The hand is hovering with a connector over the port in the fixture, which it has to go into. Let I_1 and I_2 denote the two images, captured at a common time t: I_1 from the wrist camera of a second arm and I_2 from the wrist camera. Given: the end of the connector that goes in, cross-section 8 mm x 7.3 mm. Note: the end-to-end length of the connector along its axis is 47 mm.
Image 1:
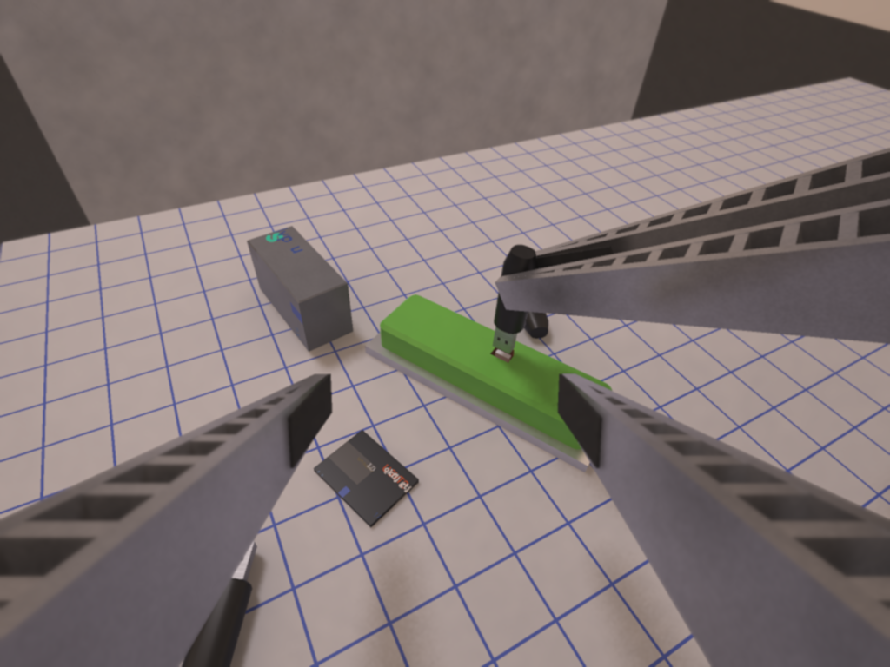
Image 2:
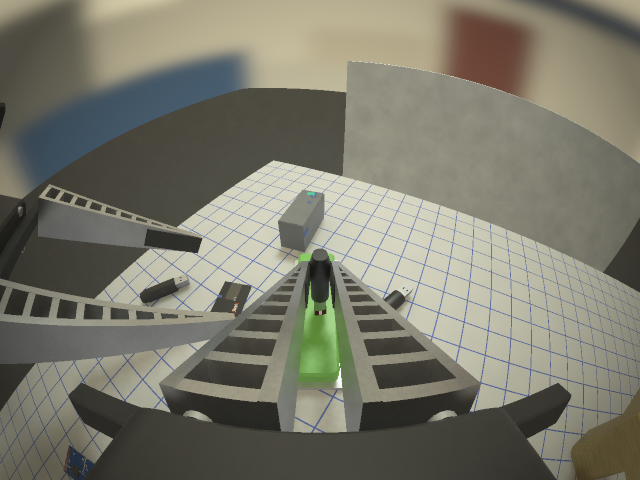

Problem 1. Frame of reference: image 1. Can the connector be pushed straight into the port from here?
Yes. It's lined up and straight, so push it straight in.
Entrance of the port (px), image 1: [503, 352]
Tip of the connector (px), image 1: [504, 345]
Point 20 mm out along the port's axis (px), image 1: [510, 318]
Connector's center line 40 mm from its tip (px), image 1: [519, 267]
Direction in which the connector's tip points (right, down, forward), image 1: [-0.05, 0.71, 0.70]
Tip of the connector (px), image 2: [319, 305]
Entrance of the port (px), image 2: [320, 309]
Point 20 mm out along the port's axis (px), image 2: [320, 291]
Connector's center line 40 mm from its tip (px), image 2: [320, 264]
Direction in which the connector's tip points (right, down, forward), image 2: [0.00, 0.74, 0.67]
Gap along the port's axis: 4.9 mm
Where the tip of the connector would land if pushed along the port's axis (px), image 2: [319, 309]
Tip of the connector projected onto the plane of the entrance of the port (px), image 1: [503, 353]

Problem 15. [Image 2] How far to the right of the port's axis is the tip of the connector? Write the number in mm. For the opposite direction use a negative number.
-0.4
